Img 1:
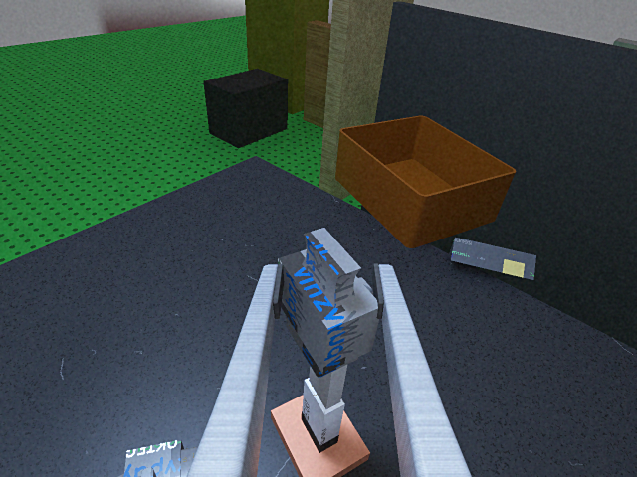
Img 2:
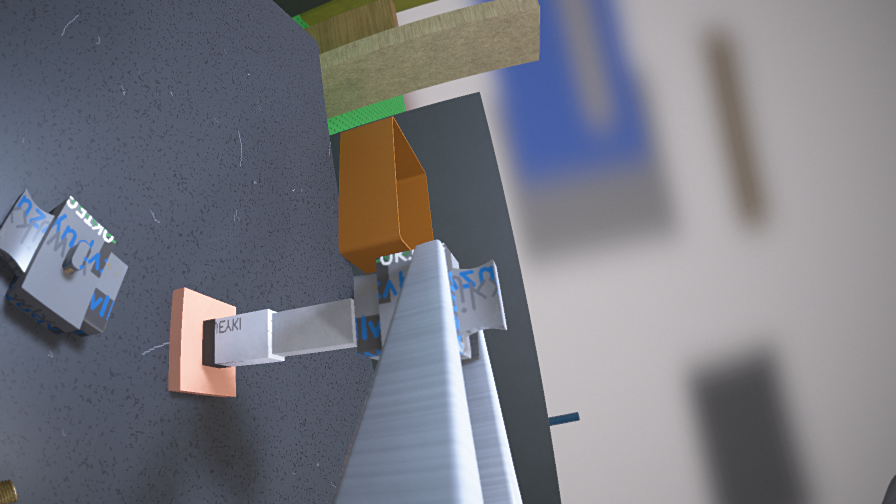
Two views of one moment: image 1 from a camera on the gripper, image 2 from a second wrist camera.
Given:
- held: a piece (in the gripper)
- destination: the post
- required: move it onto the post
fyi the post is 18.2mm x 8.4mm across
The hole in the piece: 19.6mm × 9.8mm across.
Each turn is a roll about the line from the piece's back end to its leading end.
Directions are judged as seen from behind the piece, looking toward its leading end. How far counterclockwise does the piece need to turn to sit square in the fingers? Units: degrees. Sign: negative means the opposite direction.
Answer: -31
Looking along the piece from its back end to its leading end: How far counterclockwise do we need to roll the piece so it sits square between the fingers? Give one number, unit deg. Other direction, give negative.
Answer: -31
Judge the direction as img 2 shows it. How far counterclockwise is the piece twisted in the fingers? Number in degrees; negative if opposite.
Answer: 31
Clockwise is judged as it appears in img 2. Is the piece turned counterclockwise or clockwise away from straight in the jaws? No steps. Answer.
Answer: counterclockwise
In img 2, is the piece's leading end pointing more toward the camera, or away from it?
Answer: away
